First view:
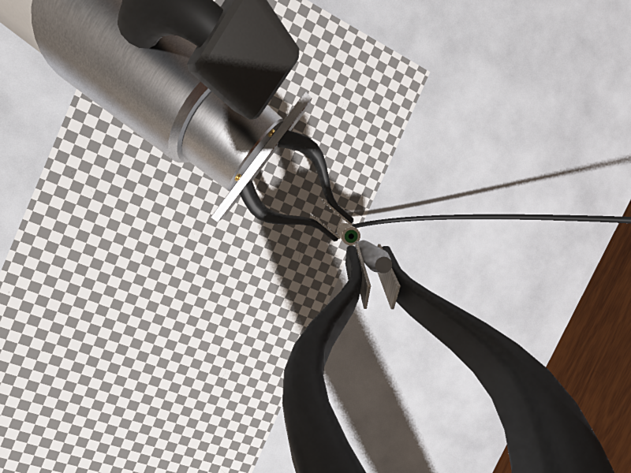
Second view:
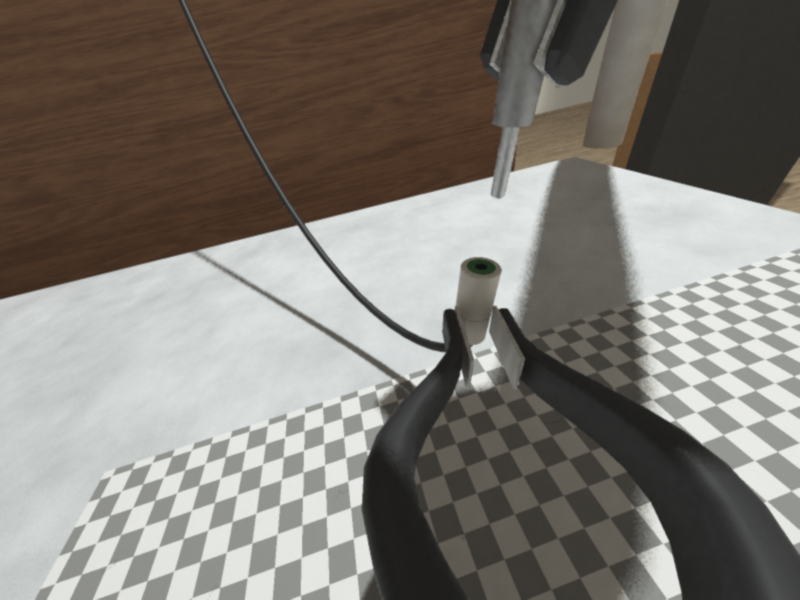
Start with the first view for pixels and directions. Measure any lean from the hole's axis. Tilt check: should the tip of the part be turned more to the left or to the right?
left

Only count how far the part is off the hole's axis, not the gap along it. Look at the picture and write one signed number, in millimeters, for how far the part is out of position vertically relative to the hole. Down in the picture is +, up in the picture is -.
+1.4 mm

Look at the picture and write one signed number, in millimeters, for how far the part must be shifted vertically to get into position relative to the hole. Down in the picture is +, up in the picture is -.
-1.4 mm

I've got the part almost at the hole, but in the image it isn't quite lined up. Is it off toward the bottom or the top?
bottom

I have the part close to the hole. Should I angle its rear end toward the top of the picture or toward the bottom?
Bottom

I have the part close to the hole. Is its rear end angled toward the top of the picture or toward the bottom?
Top

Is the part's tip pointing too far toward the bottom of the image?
Yes
